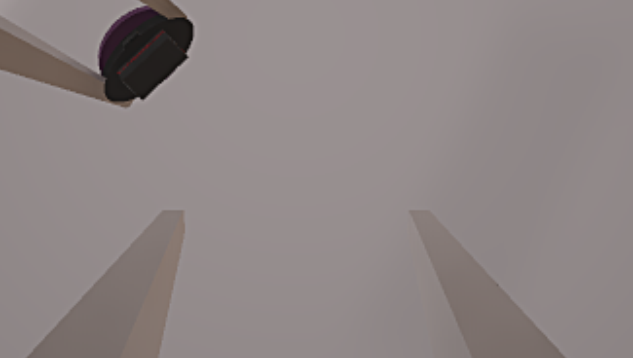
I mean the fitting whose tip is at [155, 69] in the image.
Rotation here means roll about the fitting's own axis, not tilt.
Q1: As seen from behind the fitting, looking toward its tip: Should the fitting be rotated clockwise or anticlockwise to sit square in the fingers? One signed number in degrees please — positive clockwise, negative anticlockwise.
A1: 14

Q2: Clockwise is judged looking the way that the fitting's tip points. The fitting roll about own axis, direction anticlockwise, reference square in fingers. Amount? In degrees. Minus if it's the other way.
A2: 14

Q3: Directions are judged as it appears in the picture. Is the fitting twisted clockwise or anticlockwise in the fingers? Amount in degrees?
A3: Clockwise, 14°
